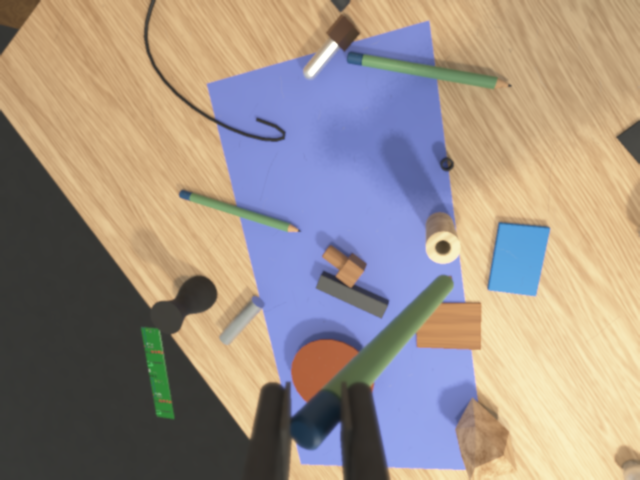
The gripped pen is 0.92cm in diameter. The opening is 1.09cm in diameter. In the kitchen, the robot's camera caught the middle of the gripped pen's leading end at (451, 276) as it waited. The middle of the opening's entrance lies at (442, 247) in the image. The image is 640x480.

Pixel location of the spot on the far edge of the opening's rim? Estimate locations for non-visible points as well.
(444, 254)

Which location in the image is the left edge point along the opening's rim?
(435, 248)

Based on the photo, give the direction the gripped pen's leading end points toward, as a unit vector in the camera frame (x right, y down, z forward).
[0.54, -0.22, 0.81]

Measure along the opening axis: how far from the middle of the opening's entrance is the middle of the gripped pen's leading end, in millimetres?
Hard to tell from this far: probably 67 to 99 mm. A closer look would settle it.

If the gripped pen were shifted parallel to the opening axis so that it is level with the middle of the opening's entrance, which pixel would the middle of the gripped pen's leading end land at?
(443, 233)

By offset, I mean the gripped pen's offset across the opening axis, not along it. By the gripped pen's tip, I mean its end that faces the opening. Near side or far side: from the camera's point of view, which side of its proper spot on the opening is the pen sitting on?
Near side

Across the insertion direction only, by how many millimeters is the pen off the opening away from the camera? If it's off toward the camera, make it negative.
-10.7 mm

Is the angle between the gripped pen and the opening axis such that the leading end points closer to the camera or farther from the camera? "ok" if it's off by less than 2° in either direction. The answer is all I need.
farther

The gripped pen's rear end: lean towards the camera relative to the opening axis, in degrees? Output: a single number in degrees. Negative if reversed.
5

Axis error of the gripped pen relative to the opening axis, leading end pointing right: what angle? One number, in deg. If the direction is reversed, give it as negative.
18

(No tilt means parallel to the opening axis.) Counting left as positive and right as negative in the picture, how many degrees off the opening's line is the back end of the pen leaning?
18°
